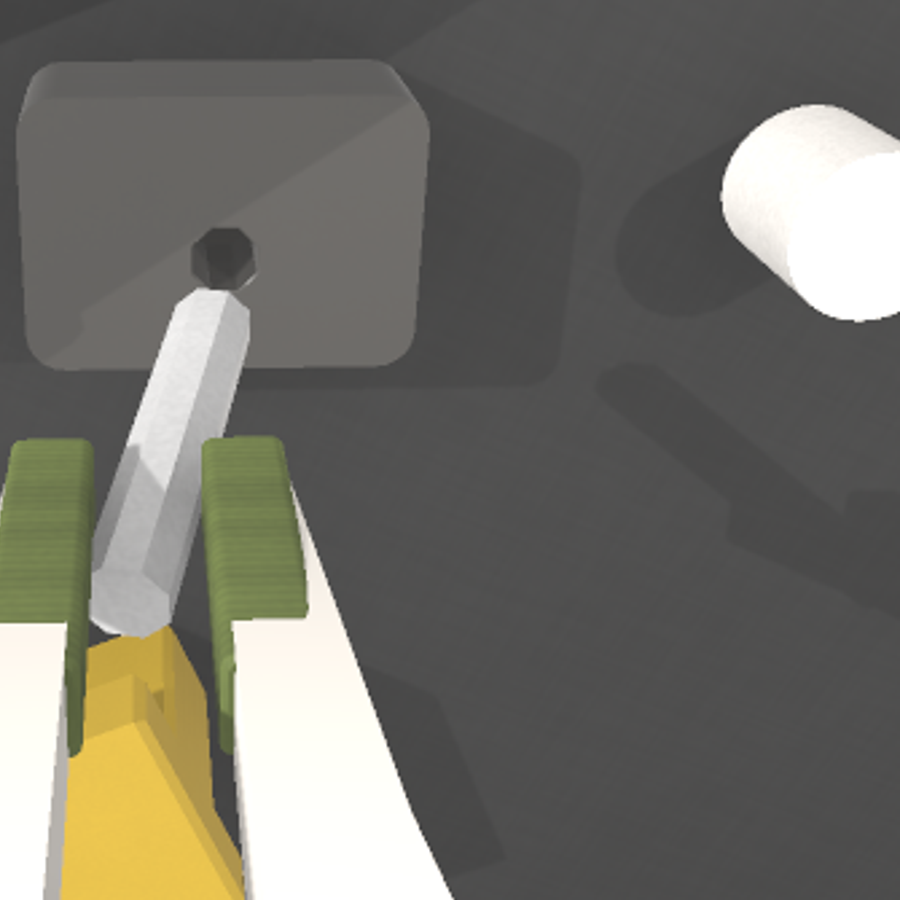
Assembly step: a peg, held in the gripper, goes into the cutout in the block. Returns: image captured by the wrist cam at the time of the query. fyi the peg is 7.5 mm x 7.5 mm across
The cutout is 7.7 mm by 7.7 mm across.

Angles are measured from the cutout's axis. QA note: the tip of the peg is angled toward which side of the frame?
Right
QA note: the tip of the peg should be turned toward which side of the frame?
Left
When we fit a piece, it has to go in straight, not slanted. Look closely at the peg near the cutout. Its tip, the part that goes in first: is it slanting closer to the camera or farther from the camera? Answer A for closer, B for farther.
A
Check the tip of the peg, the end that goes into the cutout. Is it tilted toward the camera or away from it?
Toward the camera
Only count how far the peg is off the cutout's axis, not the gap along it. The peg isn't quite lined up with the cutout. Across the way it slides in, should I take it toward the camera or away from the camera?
away
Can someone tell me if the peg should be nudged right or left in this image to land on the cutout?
It should be nudged right.
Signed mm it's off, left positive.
2.2 mm
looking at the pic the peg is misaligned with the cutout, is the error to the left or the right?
to the left
